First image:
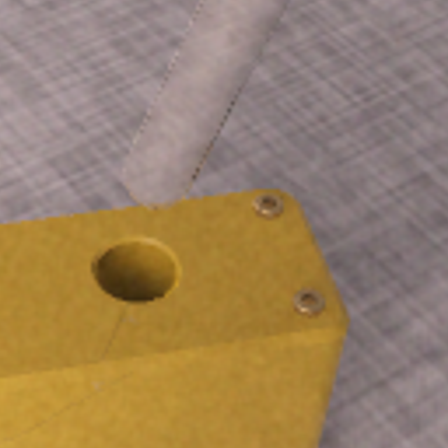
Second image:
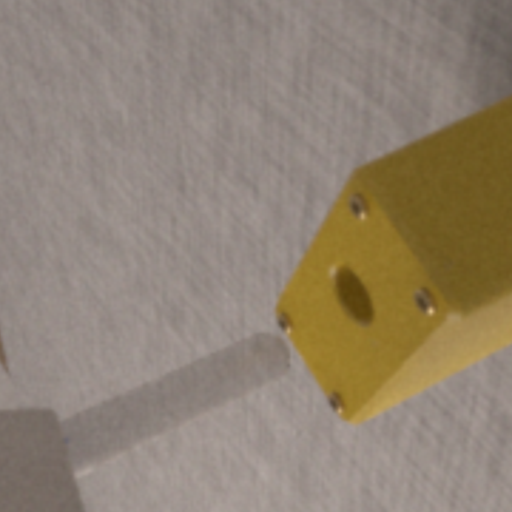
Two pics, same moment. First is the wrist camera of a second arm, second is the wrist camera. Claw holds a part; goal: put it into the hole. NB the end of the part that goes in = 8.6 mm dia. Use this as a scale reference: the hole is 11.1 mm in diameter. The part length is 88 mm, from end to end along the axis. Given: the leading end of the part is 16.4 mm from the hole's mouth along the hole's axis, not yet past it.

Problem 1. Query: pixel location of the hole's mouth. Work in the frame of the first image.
(136, 268)
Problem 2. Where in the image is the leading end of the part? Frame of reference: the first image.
(146, 197)
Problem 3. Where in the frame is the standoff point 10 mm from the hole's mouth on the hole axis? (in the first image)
(139, 216)
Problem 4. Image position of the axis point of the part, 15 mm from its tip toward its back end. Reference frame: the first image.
(191, 107)
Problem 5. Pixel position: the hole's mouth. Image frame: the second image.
(351, 295)
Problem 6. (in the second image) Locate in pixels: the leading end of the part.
(282, 350)
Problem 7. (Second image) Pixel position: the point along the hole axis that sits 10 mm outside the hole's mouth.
(303, 319)
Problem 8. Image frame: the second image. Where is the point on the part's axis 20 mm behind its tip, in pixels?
(194, 390)
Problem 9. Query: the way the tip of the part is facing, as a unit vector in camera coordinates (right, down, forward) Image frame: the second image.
[0.80, -0.29, 0.52]
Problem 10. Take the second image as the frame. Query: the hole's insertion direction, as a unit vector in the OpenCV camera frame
[0.88, -0.40, 0.24]
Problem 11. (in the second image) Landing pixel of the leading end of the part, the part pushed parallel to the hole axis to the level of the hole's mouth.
(361, 310)
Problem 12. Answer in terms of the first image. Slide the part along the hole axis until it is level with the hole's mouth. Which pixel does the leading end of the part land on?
(141, 285)
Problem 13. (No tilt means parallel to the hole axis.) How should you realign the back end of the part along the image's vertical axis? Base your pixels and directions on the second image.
Tilt it down
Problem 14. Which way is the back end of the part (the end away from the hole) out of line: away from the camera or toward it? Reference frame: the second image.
Toward it
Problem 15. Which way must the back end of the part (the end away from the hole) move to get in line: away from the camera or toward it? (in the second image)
Away from the camera
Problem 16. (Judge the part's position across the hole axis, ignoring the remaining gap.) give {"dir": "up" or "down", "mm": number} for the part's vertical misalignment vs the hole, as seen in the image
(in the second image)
{"dir": "down", "mm": 3.0}
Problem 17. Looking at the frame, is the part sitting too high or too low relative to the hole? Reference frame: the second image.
Too low
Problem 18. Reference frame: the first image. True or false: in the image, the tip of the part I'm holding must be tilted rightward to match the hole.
True
